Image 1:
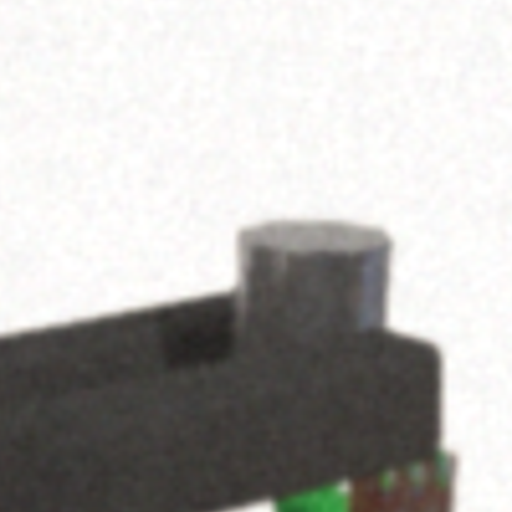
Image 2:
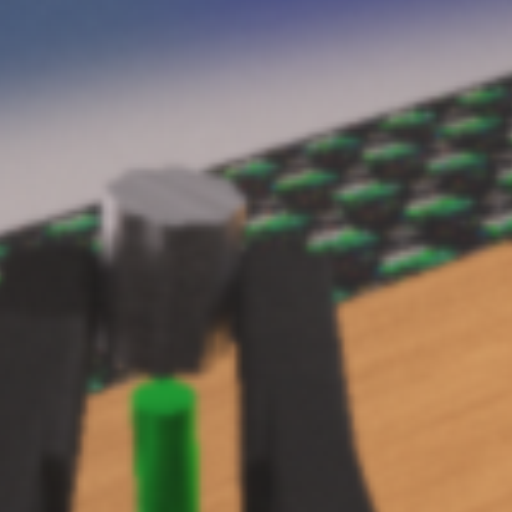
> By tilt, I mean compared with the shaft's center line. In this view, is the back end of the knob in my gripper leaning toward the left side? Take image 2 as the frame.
No
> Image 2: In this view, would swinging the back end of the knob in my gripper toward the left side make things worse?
No
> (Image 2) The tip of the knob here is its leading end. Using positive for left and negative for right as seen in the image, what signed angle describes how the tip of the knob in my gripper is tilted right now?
6°
